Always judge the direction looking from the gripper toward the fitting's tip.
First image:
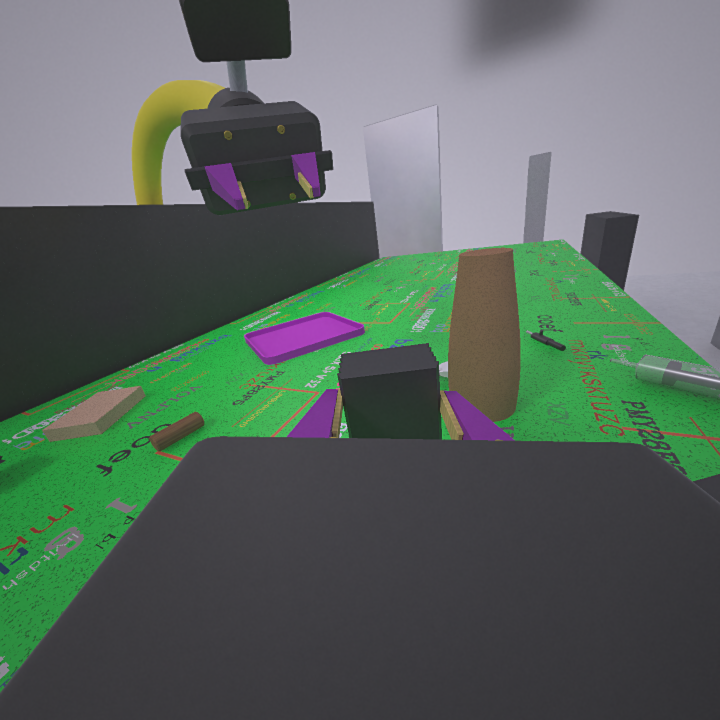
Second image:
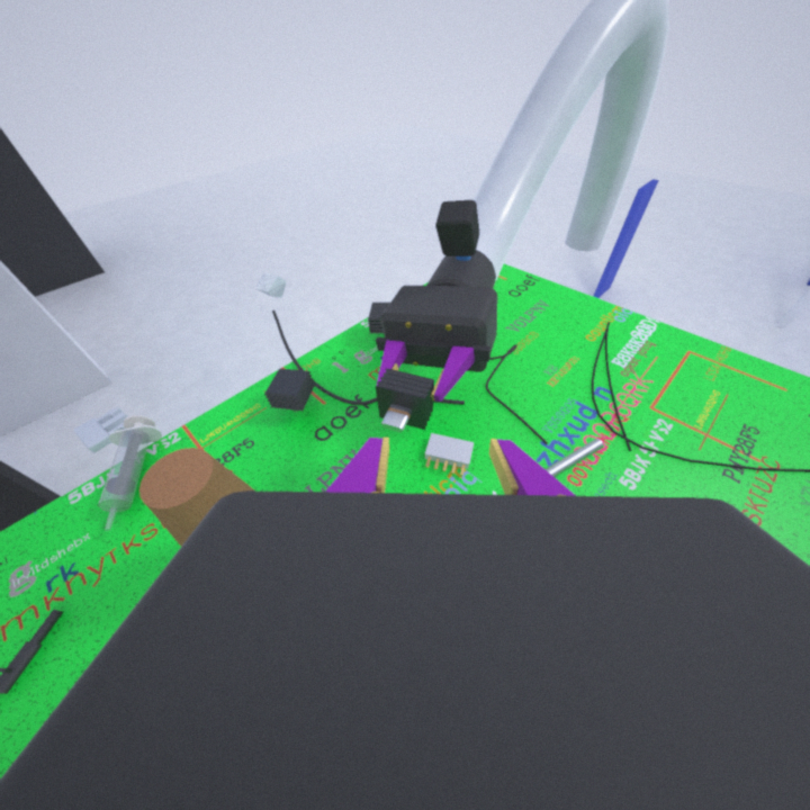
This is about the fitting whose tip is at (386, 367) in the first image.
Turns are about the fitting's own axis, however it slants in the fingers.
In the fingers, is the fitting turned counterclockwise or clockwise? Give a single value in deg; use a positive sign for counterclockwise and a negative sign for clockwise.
8
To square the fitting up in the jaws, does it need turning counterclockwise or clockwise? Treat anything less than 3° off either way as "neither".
clockwise
